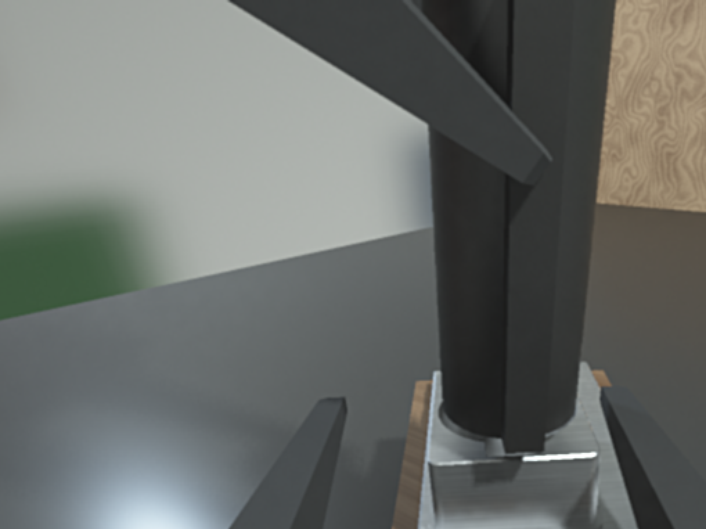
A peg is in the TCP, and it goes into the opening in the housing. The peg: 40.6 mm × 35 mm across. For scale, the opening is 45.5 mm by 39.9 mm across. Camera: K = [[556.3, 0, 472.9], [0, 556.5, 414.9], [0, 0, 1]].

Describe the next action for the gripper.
Tilt the peg's top 2.6° left and 3.5° away from the camera, pivoting on its bottom. Twist it 4.8° clockwise, as seen from its top. Move the peg 12.1 mm away from the camera. Then push it straight in.
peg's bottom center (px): (508, 401)
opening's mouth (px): (506, 407)
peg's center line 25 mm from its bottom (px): (510, 311)
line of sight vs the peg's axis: 59.0°
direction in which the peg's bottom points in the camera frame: [0.01, 0.84, 0.54]
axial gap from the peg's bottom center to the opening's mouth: 8.2 mm
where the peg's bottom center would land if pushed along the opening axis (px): (509, 428)
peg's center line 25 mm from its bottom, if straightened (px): (506, 309)
